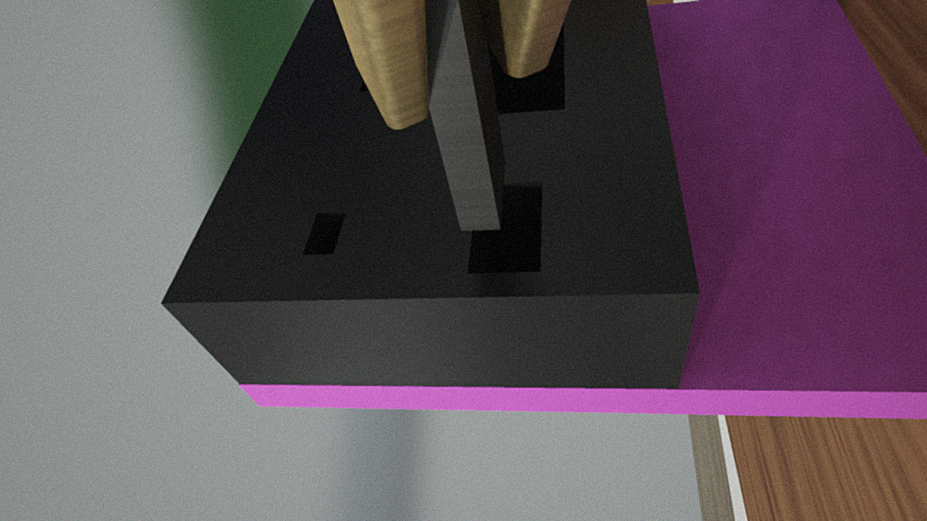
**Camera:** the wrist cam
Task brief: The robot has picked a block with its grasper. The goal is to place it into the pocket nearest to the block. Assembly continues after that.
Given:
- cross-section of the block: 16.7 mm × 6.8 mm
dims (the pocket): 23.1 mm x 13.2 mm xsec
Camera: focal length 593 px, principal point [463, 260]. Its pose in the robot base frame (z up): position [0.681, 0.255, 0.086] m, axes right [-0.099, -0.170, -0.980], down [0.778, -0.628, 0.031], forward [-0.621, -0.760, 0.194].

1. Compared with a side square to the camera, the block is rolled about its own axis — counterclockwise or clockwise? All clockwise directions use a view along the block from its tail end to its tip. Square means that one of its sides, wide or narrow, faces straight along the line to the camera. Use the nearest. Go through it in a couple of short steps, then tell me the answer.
Across its tip, its midline runs from [465, 196] to [503, 194]
Square to the camera, that would run from [465, 199] to [502, 192]
So it's rolled about 12° clockwise
=> Clockwise
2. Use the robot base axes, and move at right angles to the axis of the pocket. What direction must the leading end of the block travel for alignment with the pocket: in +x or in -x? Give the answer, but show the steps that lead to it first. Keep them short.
Move right ≈ 3.1 mm, along [-0.20, 0.00, -0.98]
Move away from the camera ≈ 0.6 mm, along [-0.98, 0.00, 0.20]
x: 3.1 × -0.2 + 0.6 × -0.98 = -1.2 mm
=> -x
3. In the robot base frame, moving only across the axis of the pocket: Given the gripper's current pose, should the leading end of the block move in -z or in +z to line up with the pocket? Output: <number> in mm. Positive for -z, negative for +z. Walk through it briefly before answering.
Move right ≈ 3.1 mm, along [-0.20, 0.00, -0.98]
Move away from the camera ≈ 0.6 mm, along [-0.98, 0.00, 0.20]
z: 3.1 × -0.98 + 0.6 × 0.2 = -2.9 mm
=> 2.9
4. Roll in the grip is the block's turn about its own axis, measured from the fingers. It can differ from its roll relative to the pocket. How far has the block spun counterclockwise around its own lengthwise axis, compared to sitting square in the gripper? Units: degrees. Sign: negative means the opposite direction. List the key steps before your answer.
Across its tip, its midline runs from [465, 196] to [503, 194]
Square in the fingers, that would run from [467, 203] to [501, 188]
So it's rolled about 30° clockwise
=> -30
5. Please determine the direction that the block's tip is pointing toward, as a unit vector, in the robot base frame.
[0.00, -1.00, 0.00]
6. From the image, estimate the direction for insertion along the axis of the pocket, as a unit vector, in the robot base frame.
[0.00, -1.00, 0.00]
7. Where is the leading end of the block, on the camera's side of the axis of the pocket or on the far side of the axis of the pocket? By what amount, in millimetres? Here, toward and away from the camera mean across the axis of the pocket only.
Camera's side, 0.6 mm
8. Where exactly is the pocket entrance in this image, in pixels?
[506, 225]
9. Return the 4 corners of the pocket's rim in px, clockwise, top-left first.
[477, 184], [542, 181], [540, 271], [467, 273]
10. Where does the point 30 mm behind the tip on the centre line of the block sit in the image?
[453, 44]
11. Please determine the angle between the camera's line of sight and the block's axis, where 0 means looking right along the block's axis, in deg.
46°
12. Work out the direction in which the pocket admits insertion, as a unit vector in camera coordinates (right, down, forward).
[0.17, 0.63, 0.76]
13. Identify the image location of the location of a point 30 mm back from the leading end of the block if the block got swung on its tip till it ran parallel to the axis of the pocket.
[453, 44]
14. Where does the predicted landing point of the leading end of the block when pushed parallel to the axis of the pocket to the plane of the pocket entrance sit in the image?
[491, 230]
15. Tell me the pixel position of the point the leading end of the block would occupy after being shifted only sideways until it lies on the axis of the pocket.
[500, 190]
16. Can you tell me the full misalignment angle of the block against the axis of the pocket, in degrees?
0°
